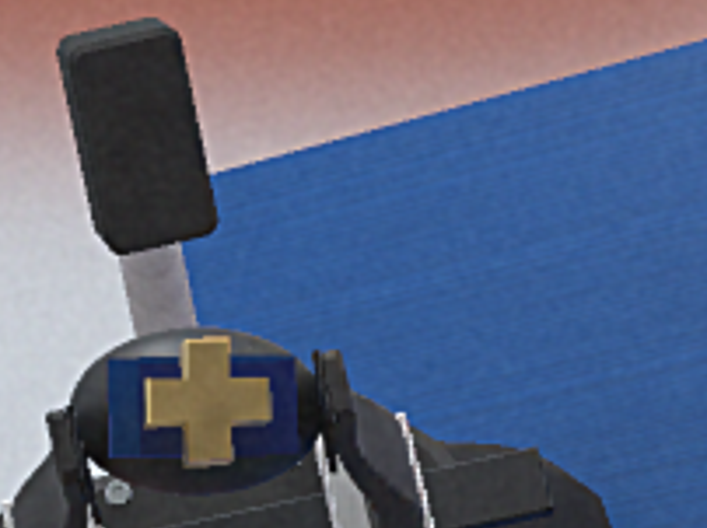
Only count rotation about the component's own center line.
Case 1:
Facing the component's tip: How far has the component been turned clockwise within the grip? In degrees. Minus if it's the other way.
+11
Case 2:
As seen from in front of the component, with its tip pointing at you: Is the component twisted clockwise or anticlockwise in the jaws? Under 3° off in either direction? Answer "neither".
clockwise
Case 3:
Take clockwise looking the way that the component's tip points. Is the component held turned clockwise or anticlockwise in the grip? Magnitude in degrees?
11° anticlockwise
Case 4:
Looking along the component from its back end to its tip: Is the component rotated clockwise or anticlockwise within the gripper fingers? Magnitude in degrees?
11° anticlockwise
